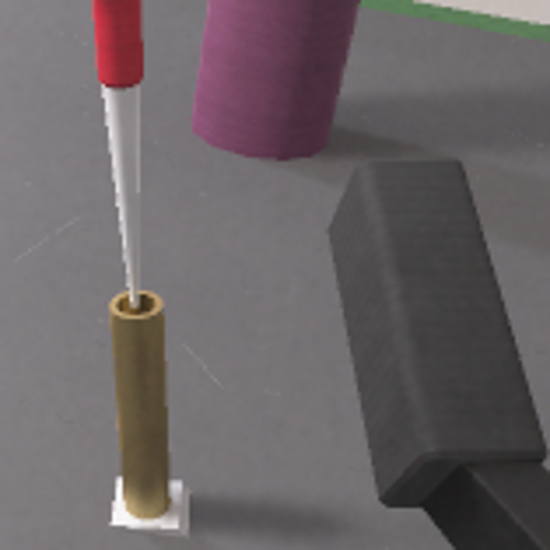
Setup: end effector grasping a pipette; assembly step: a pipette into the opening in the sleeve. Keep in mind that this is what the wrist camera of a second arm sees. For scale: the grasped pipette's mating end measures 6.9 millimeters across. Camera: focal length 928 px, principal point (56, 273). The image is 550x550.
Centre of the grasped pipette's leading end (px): (134, 305)
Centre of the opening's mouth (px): (136, 304)
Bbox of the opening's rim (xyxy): [116, 293, 156, 315]
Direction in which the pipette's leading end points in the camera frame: [0.09, 0.86, 0.50]

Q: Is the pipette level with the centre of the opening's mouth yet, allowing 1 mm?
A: Yes
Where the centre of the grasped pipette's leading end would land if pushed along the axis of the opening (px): (134, 306)
